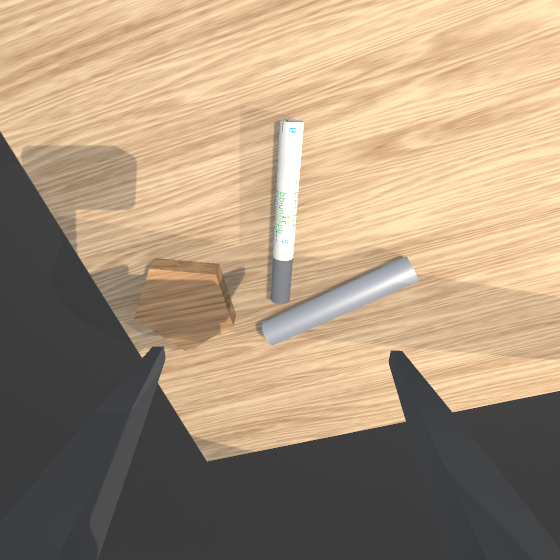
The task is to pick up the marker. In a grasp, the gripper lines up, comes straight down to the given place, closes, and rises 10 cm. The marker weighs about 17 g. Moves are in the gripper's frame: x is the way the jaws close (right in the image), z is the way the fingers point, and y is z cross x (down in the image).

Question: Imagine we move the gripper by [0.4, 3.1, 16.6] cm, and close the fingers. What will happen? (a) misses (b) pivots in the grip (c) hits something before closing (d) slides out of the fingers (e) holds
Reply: e

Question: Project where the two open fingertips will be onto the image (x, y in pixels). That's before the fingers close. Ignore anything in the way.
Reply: [230, 245] and [336, 247]

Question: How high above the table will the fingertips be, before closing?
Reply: 0.7 cm

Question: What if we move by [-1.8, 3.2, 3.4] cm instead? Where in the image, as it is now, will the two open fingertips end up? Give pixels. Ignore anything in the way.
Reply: [154, 357] and [325, 360]

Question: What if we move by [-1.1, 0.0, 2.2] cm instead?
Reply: [152, 316] and [350, 320]
